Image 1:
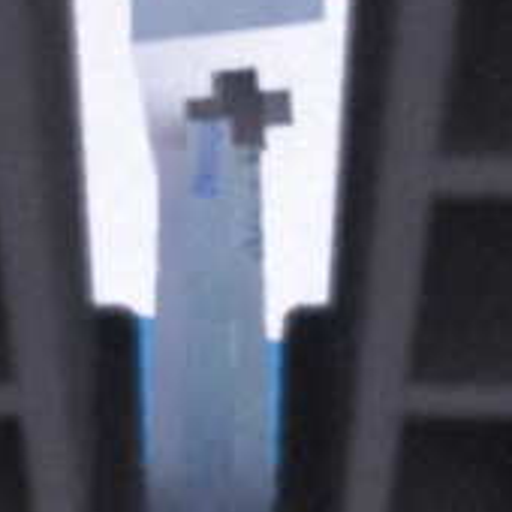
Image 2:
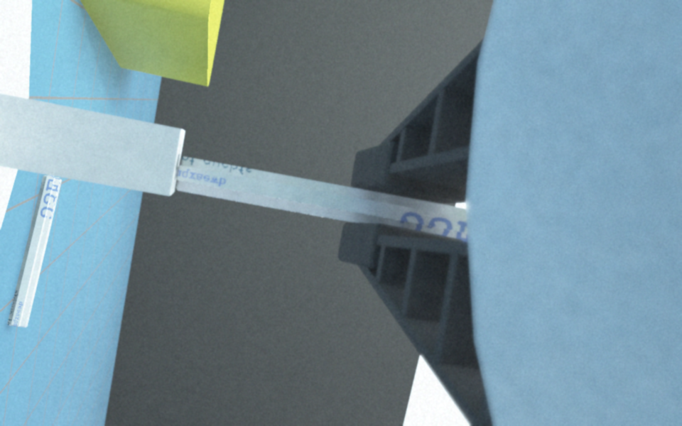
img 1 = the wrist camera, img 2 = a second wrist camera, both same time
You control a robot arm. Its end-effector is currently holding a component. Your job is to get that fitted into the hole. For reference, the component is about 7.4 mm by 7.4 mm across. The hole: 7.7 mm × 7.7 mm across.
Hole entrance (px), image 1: [239, 112]
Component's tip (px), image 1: [210, 162]
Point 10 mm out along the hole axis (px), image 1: [242, 207]
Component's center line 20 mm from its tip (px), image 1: [210, 321]
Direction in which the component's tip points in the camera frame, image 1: [0.00, -0.70, 0.71]
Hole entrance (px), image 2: [177, 161]
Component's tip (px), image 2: [180, 173]
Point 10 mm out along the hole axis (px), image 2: [224, 170]
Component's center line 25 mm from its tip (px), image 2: [293, 194]
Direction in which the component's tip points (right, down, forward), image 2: [-0.98, -0.18, -0.04]
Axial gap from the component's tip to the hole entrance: 0.7 mm
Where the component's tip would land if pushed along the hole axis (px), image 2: [176, 172]
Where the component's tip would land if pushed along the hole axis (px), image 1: [210, 156]
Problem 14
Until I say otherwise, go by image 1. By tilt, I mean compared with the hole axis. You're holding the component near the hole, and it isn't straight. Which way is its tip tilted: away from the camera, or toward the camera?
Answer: away
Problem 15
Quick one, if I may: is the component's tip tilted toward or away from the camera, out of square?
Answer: Away
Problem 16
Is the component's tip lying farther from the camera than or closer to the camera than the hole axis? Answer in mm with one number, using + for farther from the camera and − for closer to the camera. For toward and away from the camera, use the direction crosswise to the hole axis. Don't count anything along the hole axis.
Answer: 3.9
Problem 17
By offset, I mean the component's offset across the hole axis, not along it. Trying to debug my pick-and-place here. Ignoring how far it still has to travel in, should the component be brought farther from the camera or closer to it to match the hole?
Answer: Closer
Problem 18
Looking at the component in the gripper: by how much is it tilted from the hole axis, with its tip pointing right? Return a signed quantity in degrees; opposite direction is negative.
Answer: 1
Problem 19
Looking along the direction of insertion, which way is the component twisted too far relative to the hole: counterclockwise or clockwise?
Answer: clockwise
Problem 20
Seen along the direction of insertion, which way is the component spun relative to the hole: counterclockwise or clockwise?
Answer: It's spun clockwise.
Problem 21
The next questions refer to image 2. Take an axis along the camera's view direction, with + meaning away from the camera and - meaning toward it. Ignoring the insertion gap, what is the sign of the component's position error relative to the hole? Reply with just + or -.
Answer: +
